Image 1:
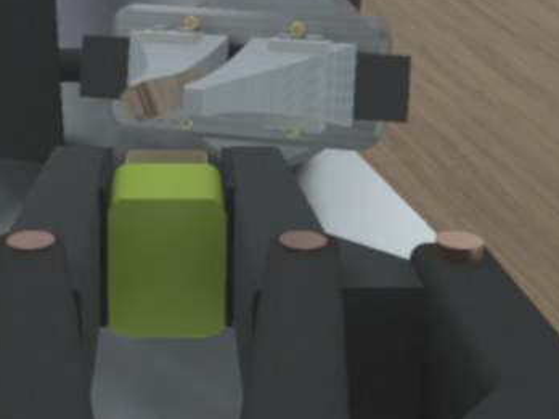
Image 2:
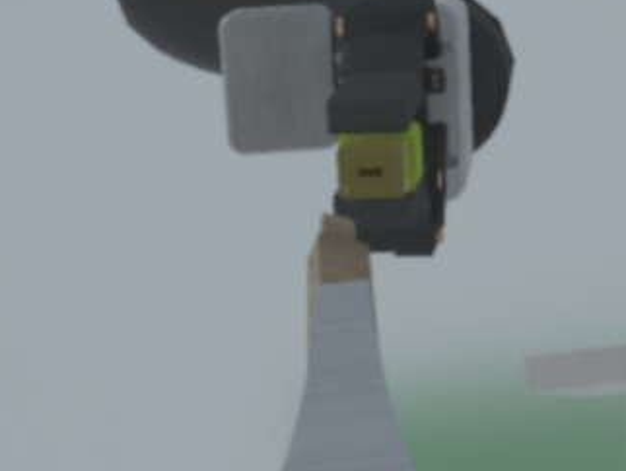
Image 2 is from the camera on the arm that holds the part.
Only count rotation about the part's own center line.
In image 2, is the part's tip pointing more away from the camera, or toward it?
away
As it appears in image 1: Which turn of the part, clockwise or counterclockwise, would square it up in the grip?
clockwise
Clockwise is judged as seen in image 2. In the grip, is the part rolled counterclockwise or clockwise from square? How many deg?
clockwise, 26°
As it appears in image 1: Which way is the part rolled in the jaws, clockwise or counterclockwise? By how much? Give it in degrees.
counterclockwise, 26°
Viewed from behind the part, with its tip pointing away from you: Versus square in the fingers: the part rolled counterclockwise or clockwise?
clockwise
